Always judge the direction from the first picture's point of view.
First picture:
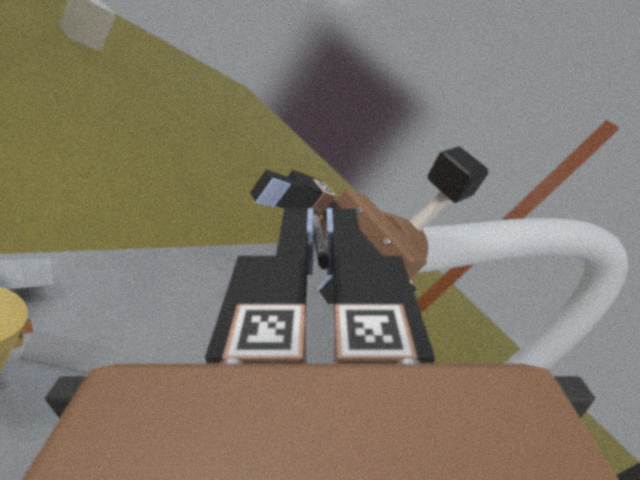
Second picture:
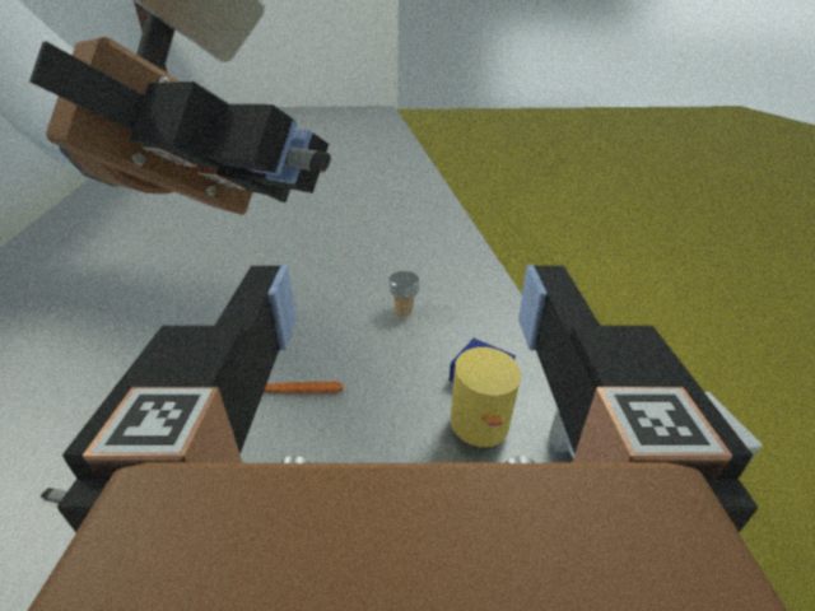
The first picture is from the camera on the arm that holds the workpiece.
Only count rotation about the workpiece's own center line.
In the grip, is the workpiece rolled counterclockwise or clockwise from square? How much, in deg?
8° counterclockwise
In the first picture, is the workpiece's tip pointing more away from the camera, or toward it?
Away
